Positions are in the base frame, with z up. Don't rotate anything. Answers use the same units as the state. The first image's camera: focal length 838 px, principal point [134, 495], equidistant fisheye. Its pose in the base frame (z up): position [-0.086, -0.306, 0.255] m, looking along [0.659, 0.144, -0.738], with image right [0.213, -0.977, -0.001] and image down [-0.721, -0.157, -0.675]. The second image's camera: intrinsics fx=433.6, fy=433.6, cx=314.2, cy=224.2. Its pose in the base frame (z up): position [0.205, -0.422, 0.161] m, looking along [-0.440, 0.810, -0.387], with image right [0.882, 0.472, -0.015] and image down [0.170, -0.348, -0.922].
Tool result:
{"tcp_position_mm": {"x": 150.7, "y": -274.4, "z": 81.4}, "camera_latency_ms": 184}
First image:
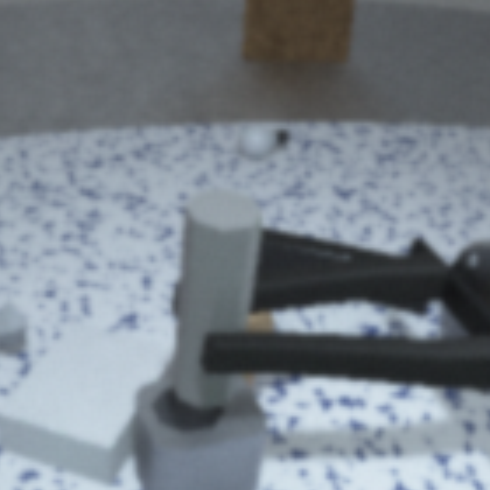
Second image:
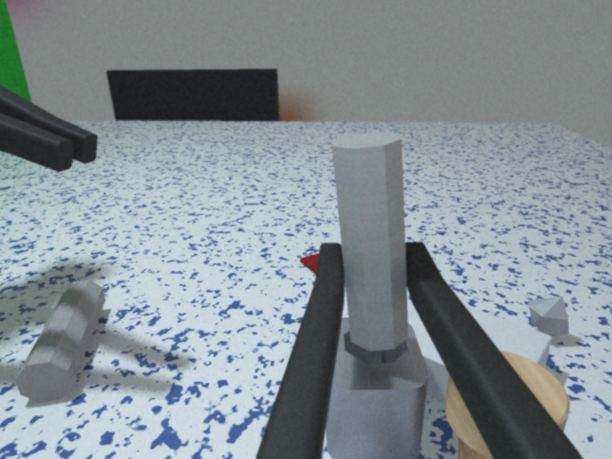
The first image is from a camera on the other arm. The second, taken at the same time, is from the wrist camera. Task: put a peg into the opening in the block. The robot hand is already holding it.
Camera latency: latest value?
184 ms
